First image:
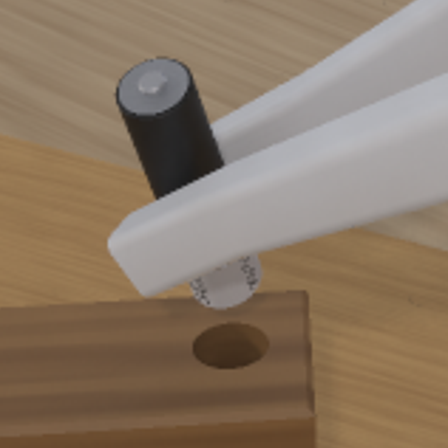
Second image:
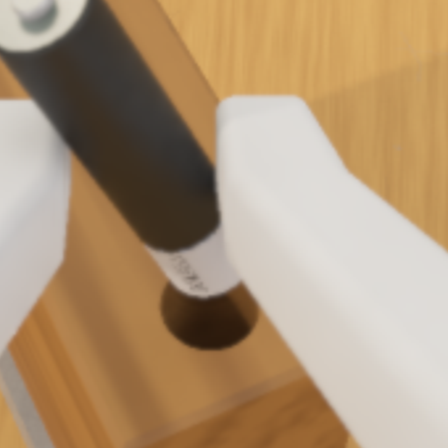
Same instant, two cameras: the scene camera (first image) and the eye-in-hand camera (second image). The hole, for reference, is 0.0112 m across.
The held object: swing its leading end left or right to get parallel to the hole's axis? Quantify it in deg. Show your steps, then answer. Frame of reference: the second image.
Leading end at (212, 253)
30 mm back along its center line: (100, 96)
If it were straight, that would be at (222, 88)
The difference has a component of 121.3 px left
At about 10.94 px/mm, that's 121.3 / 10.94 = 11.1 mm
Its back end leans asin(11.1 / 30) = 22° that way, so its leading end points right
Final answer: 22° left
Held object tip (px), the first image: (226, 279)
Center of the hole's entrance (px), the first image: (230, 345)
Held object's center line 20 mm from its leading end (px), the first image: (195, 196)
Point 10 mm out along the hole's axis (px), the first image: (227, 288)
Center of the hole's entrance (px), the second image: (209, 305)
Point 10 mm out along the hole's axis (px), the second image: (212, 261)
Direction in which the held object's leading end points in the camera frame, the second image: [0.38, 0.53, 0.76]
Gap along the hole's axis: 11.6 mm
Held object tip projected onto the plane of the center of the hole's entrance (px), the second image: (210, 305)
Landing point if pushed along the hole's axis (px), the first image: (230, 345)
